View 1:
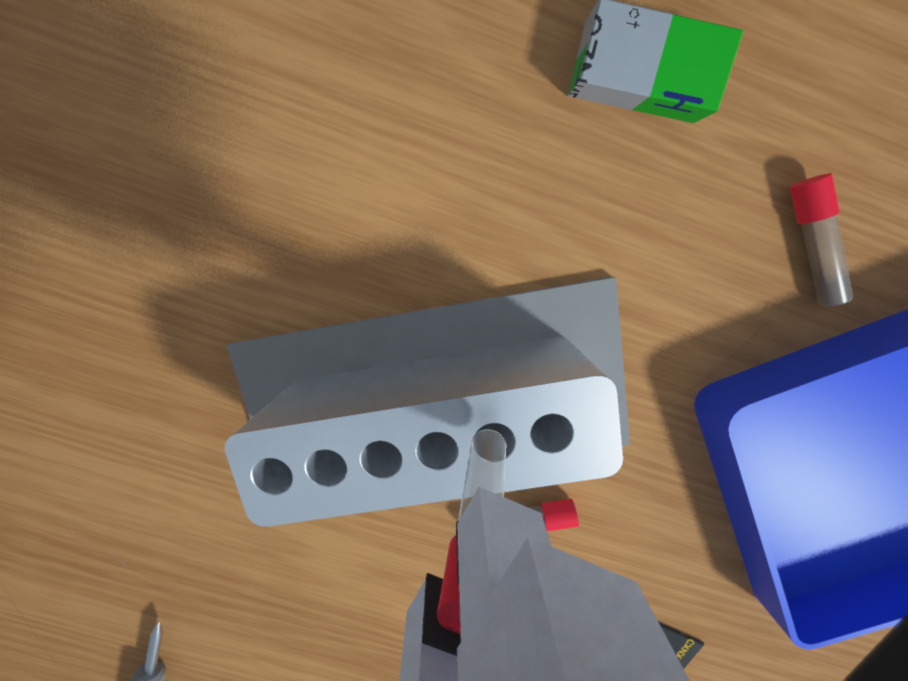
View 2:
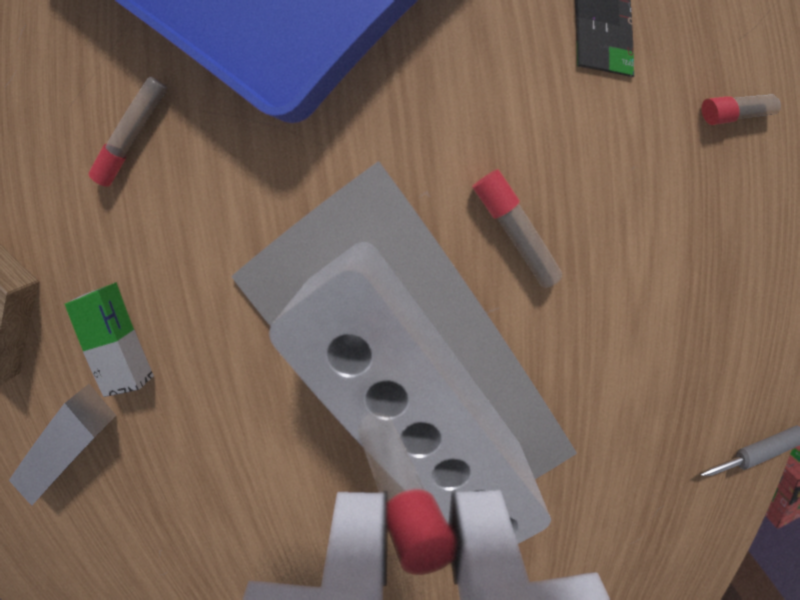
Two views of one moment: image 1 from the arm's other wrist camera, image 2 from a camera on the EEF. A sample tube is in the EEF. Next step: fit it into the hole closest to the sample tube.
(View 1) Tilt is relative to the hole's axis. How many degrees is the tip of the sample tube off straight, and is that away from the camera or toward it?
12°, toward the camera
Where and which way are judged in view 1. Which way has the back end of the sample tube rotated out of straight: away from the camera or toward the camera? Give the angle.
Away from the camera, 12°
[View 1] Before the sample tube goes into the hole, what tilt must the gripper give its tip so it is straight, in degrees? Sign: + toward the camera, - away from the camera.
-12°
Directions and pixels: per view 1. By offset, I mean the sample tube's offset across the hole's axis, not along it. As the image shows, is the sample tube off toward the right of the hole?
No
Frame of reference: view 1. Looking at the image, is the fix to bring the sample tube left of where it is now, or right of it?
The fix is to bring it right.
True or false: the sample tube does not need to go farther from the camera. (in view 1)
False
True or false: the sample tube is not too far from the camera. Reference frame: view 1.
True
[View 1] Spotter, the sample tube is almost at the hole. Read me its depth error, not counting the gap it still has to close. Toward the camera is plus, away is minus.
+4.5 mm
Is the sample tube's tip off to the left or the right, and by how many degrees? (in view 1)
The right, 10°
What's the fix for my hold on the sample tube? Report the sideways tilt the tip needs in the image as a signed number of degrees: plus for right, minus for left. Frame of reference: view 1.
-10°
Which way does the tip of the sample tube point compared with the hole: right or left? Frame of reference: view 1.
Right
